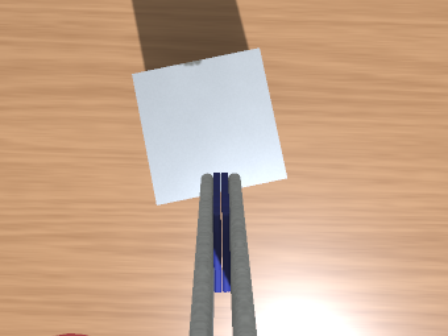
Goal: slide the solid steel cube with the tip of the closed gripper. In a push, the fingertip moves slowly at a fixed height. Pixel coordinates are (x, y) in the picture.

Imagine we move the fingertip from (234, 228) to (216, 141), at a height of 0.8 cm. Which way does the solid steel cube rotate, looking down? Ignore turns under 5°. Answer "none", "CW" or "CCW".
none
